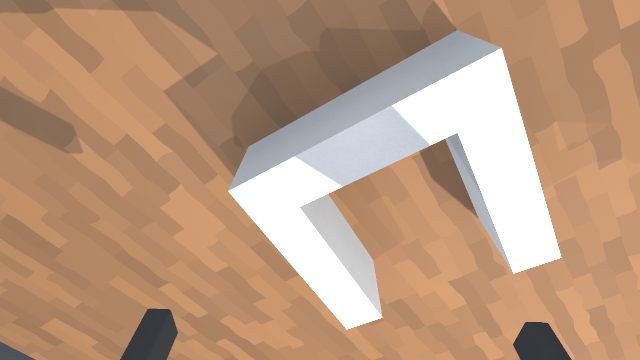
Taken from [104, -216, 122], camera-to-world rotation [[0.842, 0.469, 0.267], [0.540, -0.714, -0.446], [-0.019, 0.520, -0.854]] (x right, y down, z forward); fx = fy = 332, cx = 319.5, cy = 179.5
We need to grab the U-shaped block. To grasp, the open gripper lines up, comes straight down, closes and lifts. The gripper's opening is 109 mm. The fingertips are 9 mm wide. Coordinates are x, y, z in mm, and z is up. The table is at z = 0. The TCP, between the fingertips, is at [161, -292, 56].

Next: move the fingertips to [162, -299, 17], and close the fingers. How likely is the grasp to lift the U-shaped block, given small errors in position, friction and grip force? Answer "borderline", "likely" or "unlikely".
likely

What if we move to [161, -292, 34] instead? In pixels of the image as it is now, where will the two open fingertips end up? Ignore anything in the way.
[198, 268] and [488, 278]

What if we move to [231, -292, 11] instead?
[346, 289] and [568, 297]
